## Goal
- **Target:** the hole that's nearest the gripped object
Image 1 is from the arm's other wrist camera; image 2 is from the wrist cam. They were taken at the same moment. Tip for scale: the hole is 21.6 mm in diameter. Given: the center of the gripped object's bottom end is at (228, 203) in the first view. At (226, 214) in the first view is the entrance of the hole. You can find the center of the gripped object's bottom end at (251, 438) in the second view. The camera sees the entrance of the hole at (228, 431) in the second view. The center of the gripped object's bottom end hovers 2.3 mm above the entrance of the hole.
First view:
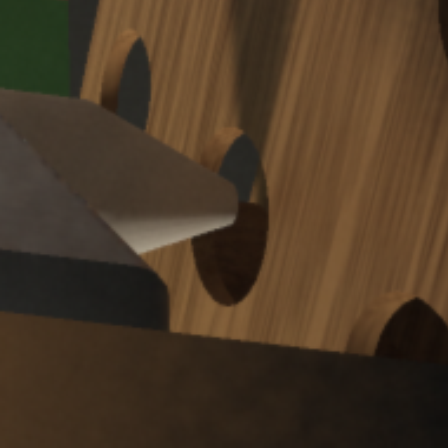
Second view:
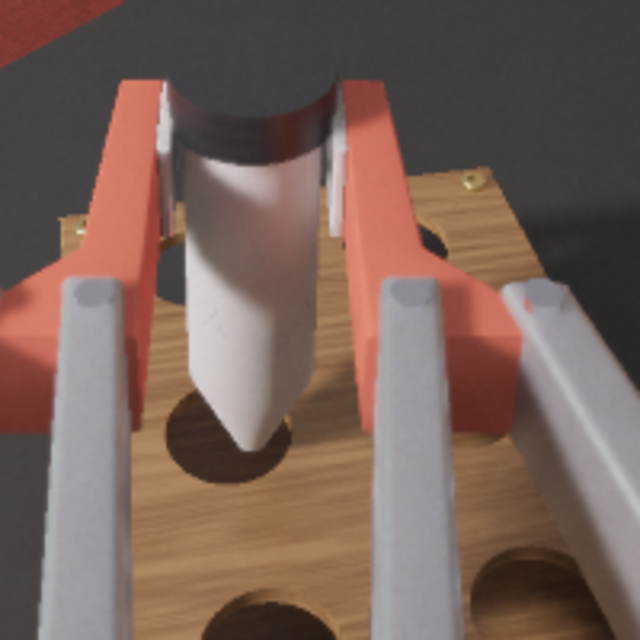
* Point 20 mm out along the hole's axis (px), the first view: (67, 192)
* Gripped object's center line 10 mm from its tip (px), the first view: (147, 193)
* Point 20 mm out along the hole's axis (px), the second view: (227, 341)
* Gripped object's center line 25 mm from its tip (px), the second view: (251, 328)
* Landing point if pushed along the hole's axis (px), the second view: (251, 448)
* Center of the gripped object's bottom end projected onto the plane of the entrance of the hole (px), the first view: (246, 205)
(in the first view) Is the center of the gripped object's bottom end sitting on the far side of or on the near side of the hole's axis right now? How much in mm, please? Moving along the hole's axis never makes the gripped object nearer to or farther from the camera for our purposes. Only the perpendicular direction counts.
5.2 mm to the near side
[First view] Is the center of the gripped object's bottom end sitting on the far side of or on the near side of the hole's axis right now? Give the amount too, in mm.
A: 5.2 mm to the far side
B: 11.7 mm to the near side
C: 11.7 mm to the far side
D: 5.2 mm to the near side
D
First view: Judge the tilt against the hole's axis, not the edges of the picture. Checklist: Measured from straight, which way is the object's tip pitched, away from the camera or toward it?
The tip is pitched 1.9° away from the camera.
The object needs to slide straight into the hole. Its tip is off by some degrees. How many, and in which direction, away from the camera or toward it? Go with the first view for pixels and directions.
1.9 degrees, away from the camera.
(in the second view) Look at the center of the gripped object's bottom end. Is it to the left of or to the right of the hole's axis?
Right
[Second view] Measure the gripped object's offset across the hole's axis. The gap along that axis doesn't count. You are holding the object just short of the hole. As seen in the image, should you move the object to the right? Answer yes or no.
No
